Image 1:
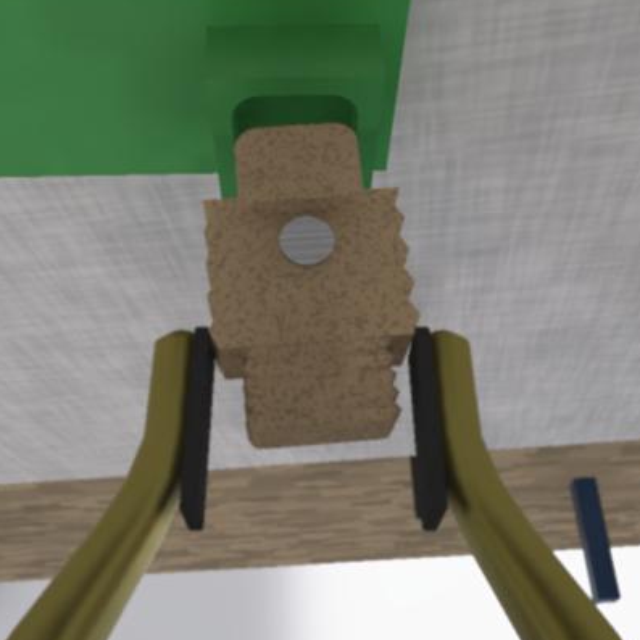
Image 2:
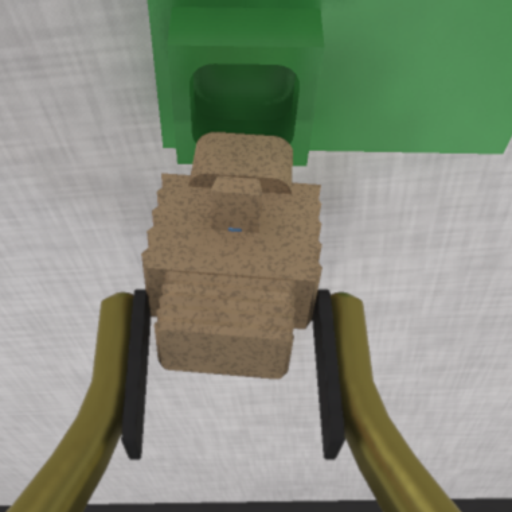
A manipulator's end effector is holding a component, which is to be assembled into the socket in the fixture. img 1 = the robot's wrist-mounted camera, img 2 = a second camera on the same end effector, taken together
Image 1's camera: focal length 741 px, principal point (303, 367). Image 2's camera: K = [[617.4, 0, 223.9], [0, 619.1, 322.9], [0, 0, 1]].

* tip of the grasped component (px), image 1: (295, 162)
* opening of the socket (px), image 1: (295, 143)
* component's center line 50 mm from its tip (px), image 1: (322, 427)
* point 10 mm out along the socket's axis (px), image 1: (296, 182)
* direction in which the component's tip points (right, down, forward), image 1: [-0.09, -0.93, 0.36]
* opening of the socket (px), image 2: (243, 111)
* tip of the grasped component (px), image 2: (243, 173)
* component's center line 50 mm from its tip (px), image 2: (223, 350)
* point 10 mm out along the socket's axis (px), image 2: (243, 141)
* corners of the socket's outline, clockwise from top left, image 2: (187, 63), (302, 65), (291, 153), (192, 151)
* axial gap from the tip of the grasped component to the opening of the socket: 12 mm
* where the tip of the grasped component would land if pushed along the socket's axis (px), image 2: (243, 137)
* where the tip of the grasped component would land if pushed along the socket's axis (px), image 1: (293, 114)

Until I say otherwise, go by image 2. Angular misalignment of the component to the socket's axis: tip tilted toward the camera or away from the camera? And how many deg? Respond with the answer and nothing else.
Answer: away, 7°

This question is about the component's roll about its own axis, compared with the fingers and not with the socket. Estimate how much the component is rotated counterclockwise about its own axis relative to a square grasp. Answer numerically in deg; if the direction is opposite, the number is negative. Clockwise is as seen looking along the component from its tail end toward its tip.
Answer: -1

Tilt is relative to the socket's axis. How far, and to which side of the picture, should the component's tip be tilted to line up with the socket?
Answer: 4° to the left

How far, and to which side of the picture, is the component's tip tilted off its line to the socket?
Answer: 4° to the right

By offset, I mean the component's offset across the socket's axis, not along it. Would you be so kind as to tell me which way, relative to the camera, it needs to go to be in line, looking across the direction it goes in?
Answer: Toward the camera
